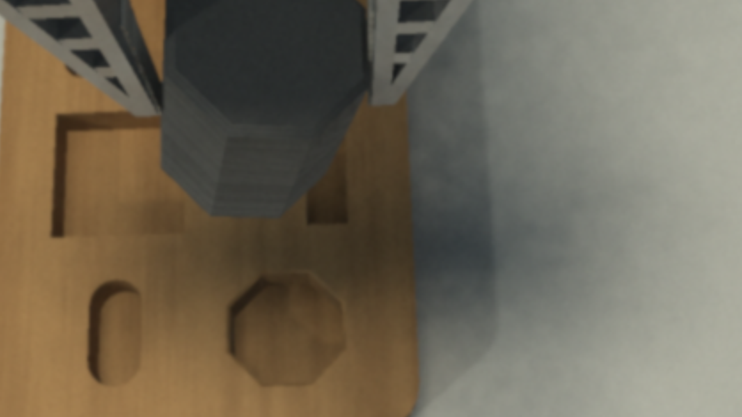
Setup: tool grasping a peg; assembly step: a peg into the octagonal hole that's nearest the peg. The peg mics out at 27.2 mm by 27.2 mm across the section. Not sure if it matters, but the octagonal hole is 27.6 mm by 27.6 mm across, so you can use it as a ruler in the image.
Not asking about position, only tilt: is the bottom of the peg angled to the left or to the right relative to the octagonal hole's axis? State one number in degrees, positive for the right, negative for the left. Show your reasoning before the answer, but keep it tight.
Bottom at (243, 141)
30 mm back along its center line: (264, 58)
If it were straight, that would be at (218, 49)
The difference has a component of 41.6 px to the right
At about 7.26 px/mm, that's 41.6 / 7.26 = 5.7 mm
Its tail end leans asin(5.7 / 30) = 11° that way, so its bottom points to the left
Answer: -11
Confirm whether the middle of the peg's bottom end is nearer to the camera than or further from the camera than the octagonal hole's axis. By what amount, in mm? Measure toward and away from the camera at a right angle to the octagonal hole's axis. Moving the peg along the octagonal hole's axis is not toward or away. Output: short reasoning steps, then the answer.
Bottom at (243, 141), octagonal hole at (285, 327)
Gap along the axis ≈ 81.7 mm
Pushed straight in, it lands at (280, 280)
Its miss has a component of 46.3 px further from the camera
Scale that way ≈ 3.94 px/mm
Offset = 46.3 / 3.94 = 11.8 mm
Answer: 11.8 mm further
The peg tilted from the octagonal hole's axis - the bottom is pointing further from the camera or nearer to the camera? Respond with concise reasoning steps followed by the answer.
Bottom at (243, 141)
30 mm back along its center line: (264, 58)
If it were straight, that would be at (218, 49)
The difference has a component of 17.3 px nearer to the camera
At about 6.57 px/mm, that's 17.3 / 6.57 = 2.6 mm
Its tail end leans asin(2.6 / 30) = 5° that way, so its bottom points further from the camera
Answer: further
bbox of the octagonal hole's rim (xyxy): [229, 272, 343, 383]
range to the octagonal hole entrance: 24.4 cm
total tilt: 12°
